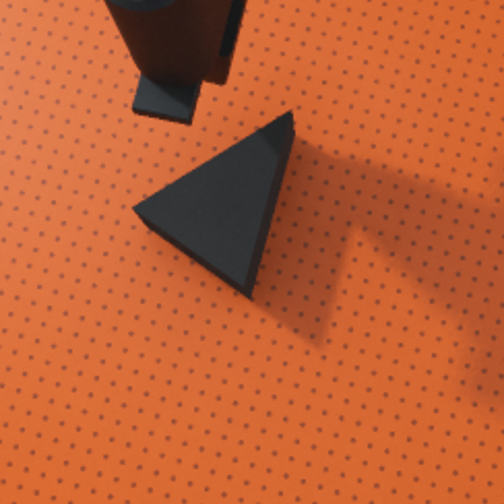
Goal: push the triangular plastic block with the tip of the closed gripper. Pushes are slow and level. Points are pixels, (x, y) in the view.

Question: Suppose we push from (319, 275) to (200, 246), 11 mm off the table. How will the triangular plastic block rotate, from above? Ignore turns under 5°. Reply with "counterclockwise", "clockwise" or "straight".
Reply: clockwise
